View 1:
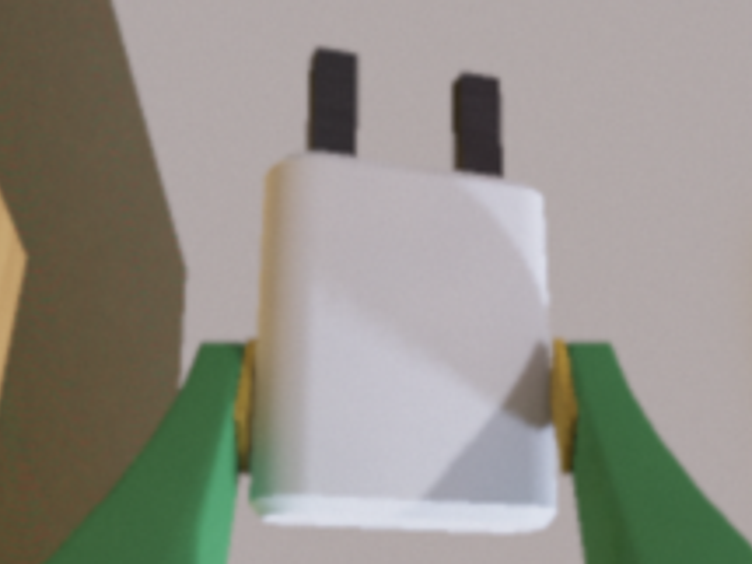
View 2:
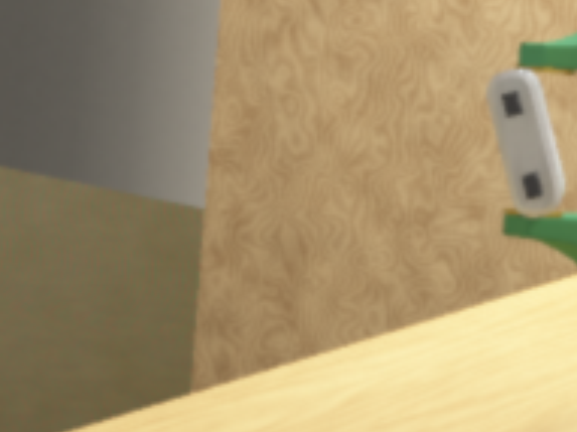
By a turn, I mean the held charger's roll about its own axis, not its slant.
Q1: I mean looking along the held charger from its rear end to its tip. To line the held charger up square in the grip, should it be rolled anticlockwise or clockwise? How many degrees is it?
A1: anticlockwise, 19.1°
